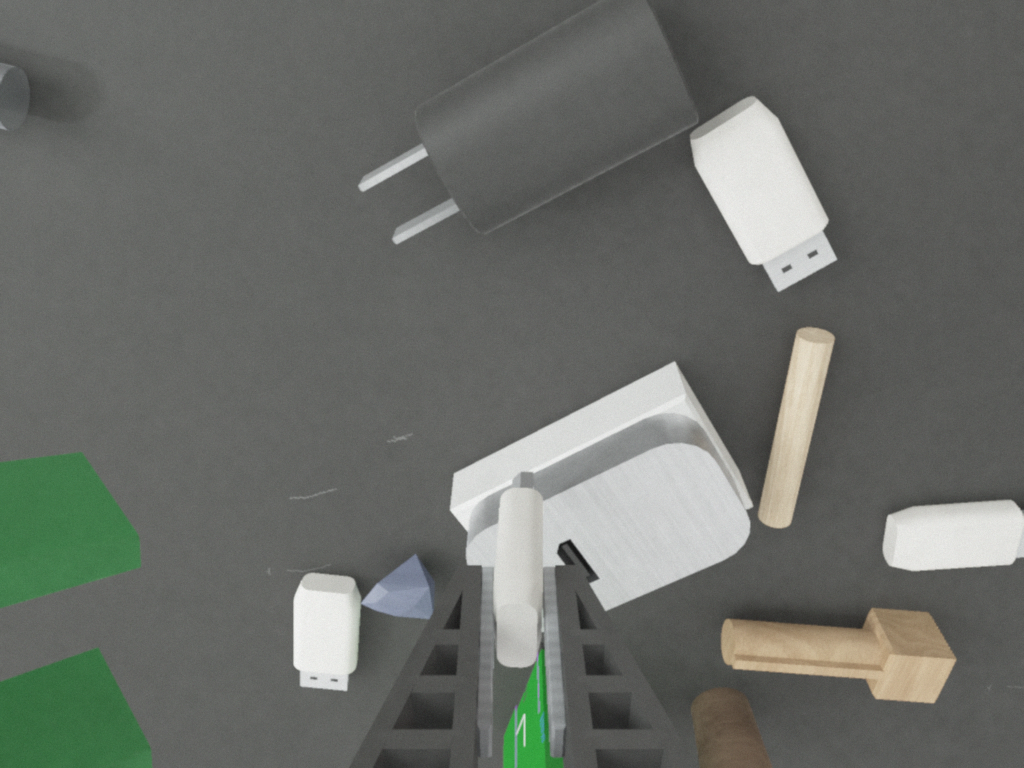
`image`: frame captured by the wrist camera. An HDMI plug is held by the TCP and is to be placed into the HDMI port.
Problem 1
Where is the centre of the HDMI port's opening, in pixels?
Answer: x=576, y=563

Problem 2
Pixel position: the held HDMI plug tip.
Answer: x=522, y=497

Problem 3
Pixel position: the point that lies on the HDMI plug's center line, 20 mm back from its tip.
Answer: x=520, y=557

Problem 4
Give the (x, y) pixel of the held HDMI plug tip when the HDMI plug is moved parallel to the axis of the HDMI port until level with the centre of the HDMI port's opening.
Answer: x=522, y=479

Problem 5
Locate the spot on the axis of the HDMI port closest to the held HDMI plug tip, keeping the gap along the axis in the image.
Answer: x=578, y=582

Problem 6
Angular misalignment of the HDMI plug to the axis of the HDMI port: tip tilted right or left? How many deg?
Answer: 2° right

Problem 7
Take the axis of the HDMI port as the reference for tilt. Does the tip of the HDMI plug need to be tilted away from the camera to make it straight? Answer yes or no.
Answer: no

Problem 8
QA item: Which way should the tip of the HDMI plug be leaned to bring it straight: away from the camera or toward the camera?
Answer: The tip should be leaned 2° toward the camera.

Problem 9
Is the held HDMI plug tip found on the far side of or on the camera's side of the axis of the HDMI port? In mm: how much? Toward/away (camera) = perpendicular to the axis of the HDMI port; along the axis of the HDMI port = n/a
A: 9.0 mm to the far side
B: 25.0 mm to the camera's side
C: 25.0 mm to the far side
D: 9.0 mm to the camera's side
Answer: B

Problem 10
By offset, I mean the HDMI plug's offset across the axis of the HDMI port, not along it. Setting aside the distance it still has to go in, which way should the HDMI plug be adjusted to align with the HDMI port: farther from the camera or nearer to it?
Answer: Farther

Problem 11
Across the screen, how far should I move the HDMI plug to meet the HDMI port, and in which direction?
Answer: 11.3 mm to the right

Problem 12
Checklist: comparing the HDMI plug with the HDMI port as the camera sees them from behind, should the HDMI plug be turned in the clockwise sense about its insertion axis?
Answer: No

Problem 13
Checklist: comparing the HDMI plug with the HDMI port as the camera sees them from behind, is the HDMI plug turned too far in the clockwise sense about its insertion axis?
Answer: Yes
